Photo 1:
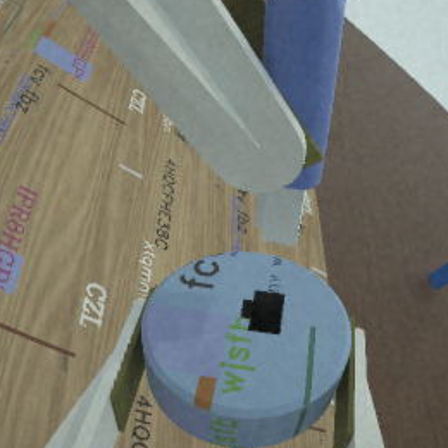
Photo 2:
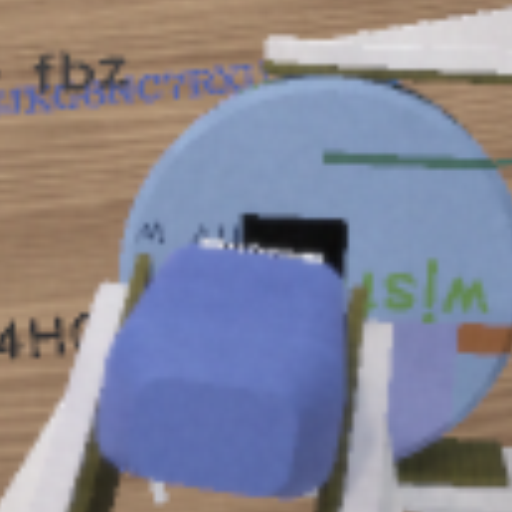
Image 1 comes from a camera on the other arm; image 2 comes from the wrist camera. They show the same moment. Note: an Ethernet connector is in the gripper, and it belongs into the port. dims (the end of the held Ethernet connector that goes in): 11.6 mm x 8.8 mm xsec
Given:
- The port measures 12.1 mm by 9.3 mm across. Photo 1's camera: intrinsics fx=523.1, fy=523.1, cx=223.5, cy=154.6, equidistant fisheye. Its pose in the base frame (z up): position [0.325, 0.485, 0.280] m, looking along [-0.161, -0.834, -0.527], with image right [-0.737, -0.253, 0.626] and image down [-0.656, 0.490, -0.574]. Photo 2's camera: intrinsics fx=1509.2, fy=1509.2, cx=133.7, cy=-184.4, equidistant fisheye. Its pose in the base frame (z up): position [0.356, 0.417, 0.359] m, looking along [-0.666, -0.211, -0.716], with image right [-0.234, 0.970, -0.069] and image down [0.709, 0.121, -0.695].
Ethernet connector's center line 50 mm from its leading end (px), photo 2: (213, 432)
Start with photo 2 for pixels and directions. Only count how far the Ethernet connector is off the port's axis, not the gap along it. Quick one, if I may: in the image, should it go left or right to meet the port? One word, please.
right
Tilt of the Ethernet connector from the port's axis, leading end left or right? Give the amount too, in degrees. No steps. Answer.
0°
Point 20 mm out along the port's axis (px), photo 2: (285, 281)
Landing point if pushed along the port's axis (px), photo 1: (272, 304)
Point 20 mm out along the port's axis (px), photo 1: (276, 249)
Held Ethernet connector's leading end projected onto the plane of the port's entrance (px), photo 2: (272, 238)
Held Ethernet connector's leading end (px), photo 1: (283, 224)
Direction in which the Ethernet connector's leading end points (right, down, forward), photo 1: [-0.02, 0.82, 0.57]
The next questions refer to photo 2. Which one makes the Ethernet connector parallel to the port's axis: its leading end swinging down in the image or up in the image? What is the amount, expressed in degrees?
Down, 1°
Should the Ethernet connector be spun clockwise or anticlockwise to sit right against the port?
anticlockwise
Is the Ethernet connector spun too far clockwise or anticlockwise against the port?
clockwise
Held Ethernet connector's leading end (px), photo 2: (258, 280)
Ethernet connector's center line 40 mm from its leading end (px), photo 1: (305, 31)
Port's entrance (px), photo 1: (267, 311)
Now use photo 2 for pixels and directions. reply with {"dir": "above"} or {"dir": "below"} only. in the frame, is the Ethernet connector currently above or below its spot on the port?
{"dir": "above"}
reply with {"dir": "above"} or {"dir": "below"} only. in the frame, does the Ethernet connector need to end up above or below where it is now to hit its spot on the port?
{"dir": "below"}
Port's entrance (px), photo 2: (293, 247)
